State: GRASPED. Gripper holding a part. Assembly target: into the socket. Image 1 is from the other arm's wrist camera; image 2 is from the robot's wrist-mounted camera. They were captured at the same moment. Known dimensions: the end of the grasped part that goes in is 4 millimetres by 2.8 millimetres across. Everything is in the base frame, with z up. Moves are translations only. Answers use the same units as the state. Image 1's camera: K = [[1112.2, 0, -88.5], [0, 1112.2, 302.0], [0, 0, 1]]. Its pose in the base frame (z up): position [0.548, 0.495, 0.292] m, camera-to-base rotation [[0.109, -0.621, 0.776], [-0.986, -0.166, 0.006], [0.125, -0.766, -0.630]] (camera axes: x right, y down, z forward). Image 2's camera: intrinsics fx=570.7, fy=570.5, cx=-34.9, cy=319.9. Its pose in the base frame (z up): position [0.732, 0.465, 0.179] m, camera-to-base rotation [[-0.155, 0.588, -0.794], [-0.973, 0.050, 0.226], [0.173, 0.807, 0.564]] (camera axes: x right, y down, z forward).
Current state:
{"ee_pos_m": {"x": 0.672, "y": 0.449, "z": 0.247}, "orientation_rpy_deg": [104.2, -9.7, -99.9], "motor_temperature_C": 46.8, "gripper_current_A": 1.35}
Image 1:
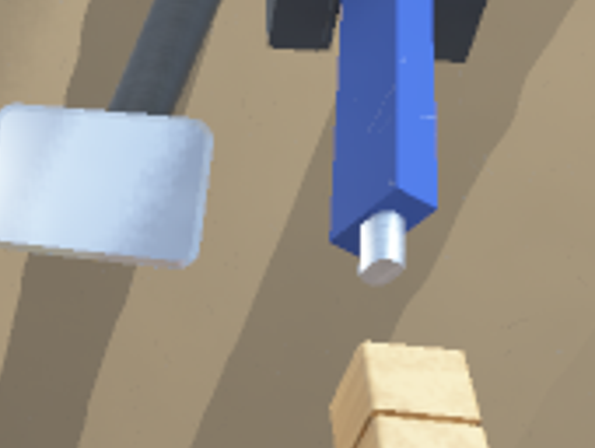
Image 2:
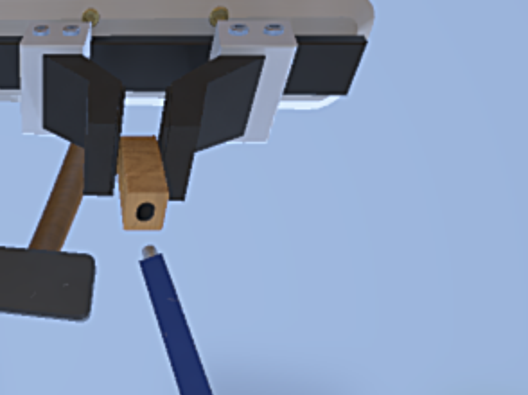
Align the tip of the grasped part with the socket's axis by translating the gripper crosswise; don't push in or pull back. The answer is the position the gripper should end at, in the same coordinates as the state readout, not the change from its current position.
{"x": 0.672, "y": 0.449, "z": 0.245}
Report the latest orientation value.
[104.2, -9.7, -99.9]
